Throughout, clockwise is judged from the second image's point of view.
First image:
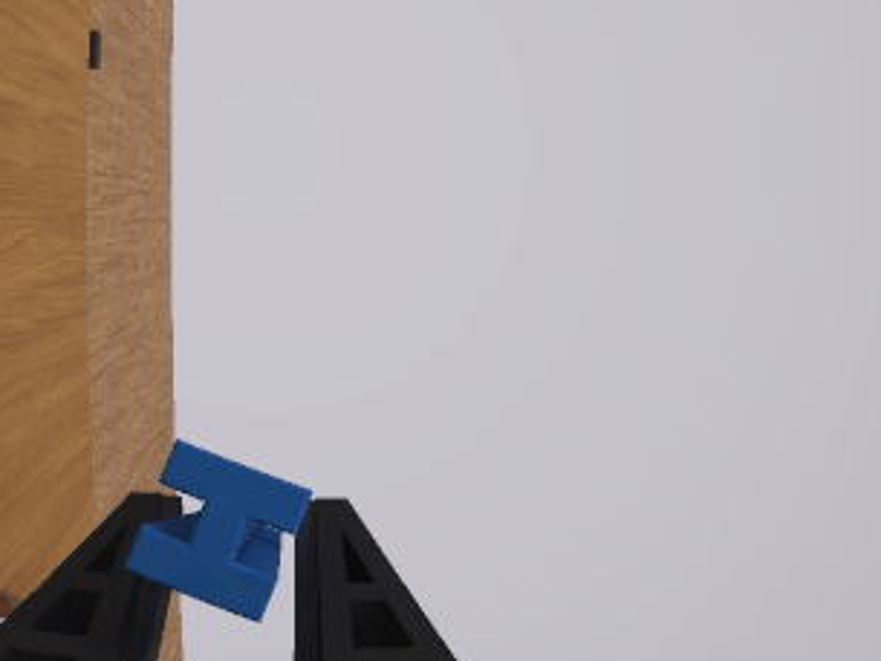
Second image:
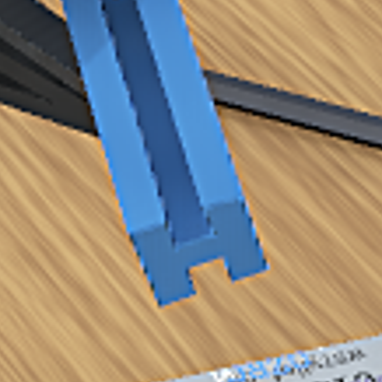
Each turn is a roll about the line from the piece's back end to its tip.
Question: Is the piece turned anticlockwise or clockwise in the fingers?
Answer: Anticlockwise
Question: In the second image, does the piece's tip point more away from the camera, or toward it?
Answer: Toward
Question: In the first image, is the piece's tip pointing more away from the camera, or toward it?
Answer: Away
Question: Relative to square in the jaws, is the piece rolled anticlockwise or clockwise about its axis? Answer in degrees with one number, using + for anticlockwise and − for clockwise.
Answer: 20
